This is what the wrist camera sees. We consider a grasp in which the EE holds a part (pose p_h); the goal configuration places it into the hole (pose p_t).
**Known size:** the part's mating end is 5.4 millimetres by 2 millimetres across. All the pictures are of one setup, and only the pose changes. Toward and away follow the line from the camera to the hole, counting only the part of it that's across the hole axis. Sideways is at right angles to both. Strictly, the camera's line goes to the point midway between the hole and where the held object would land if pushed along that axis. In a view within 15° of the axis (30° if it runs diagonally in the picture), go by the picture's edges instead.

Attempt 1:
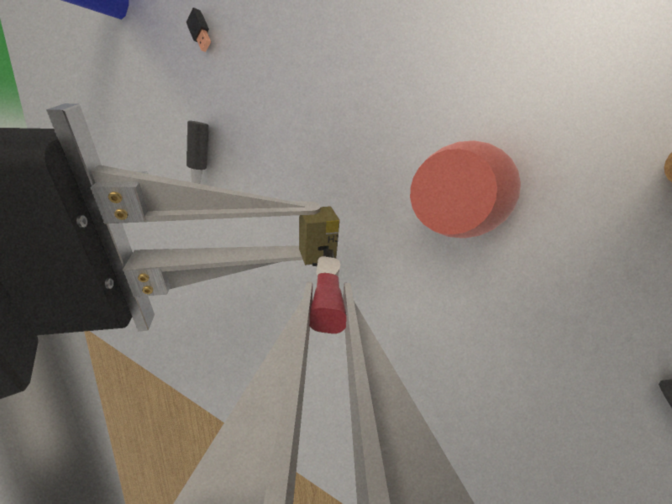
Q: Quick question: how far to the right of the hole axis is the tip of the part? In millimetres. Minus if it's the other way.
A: 1.8
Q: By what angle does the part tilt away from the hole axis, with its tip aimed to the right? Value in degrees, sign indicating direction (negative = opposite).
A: 10
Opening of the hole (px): (323, 248)
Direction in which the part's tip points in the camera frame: [0.00, -0.36, 0.93]

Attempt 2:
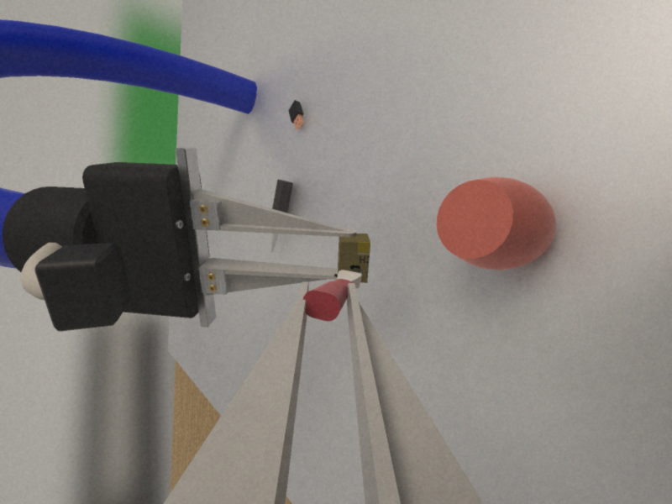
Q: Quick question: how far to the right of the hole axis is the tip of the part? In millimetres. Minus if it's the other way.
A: 1.4
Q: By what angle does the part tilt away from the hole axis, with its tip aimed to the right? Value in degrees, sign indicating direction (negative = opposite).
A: 13
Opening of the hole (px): (355, 267)
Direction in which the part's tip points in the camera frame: [0.28, -0.12, 0.95]

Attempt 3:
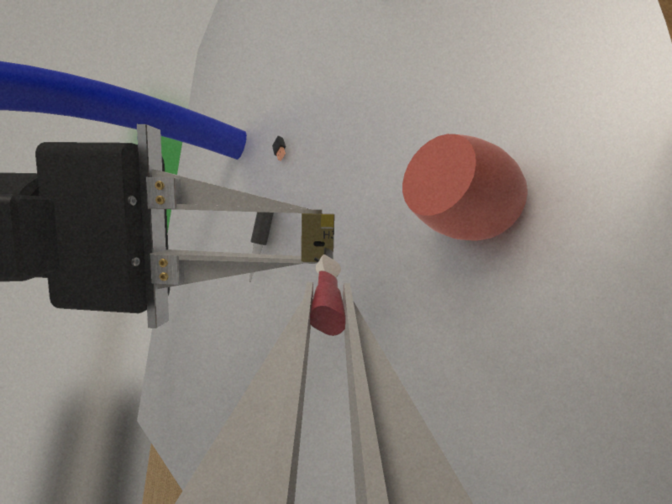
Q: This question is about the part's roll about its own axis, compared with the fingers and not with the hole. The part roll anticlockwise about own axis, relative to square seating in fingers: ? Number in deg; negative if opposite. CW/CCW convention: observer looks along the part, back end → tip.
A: -31
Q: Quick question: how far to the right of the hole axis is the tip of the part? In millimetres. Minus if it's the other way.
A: 4.9
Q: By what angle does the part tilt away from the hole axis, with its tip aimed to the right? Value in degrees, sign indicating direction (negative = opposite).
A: 1
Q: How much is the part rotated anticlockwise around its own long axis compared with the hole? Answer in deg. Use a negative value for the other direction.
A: -31
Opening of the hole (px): (319, 243)
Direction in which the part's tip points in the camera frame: [0.00, -0.36, 0.93]

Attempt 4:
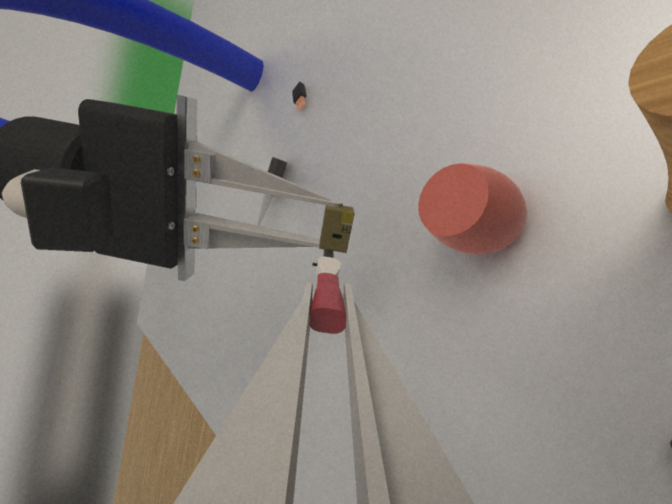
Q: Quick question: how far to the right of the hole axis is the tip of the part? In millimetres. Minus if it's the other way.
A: -5.0
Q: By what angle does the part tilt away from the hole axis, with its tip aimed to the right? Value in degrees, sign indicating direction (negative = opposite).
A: 0
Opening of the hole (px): (337, 236)
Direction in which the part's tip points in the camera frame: [0.00, -0.36, 0.93]

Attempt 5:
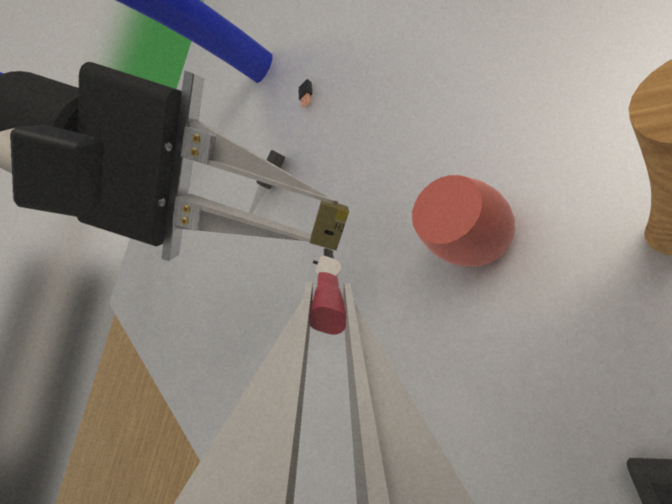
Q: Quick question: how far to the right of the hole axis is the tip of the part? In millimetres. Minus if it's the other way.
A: -0.3
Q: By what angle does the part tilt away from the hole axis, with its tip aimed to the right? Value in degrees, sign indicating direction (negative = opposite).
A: 0
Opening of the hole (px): (329, 232)
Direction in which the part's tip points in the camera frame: [0.00, -0.36, 0.93]

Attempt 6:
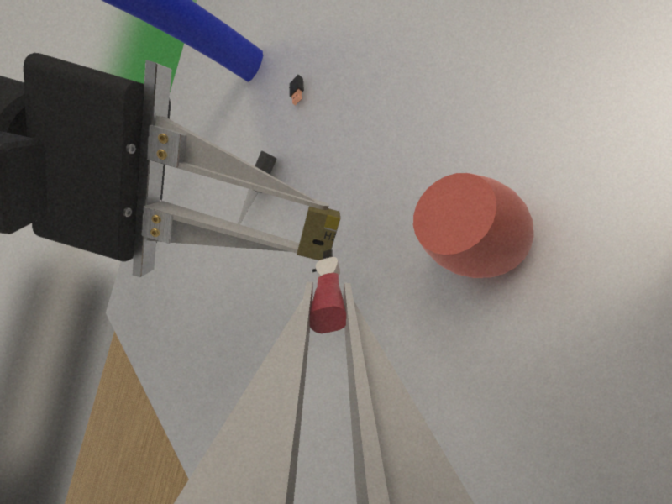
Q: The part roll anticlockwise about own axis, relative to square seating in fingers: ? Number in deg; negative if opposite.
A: 16
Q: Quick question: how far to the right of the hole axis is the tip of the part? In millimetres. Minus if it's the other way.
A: 5.3
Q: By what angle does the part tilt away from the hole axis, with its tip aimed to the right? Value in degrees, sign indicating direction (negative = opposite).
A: 0
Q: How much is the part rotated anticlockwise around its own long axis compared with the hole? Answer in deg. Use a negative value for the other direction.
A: 30
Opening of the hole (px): (318, 242)
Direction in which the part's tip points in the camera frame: [0.00, -0.34, 0.94]
